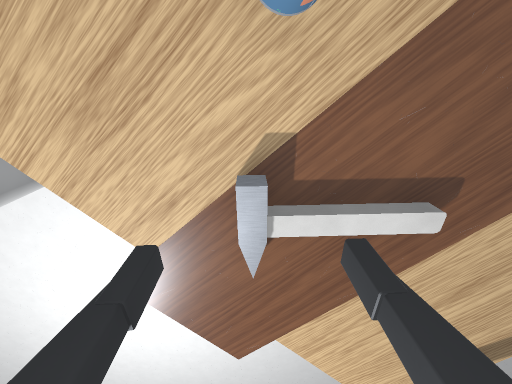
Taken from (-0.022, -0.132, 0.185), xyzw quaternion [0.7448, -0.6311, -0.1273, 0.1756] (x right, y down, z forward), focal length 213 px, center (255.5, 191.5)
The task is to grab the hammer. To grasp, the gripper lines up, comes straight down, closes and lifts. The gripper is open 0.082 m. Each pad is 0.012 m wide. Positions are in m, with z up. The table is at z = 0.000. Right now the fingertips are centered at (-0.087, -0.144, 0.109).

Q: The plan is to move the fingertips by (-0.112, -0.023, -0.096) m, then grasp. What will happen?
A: The fingers miss it, and close on air.

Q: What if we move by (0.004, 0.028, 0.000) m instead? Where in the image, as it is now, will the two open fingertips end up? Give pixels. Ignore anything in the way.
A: (93, 243) and (283, 237)

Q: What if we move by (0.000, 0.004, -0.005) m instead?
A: (156, 248) and (329, 243)

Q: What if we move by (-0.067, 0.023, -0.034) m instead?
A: (147, 292) and (262, 288)

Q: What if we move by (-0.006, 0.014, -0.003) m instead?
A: (132, 259) and (307, 253)
